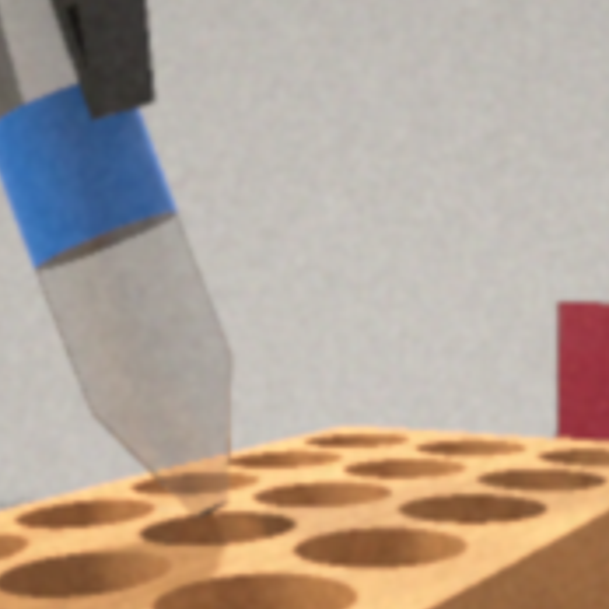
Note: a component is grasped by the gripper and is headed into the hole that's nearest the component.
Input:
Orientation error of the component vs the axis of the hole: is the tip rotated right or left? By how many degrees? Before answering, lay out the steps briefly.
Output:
Tip at (211, 509)
50 mm back along its center line: (107, 244)
If it were straight, that would be at (200, 222)
The difference has a component of 93.7 px left
At about 5.83 px/mm, that's 93.7 / 5.83 = 16.1 mm
Its upper end leans asin(16.1 / 50) = 19° that way, so its tip points right
Final answer: Right, 19°
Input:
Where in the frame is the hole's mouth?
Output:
(217, 527)
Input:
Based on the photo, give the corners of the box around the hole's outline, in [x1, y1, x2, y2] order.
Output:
[138, 511, 296, 546]
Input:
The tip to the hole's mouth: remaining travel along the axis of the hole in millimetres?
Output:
3.5 mm
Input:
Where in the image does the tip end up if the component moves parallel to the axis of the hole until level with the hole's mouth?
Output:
(213, 528)
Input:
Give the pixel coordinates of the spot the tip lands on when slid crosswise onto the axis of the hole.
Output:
(216, 508)
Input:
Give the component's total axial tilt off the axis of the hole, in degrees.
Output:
19°
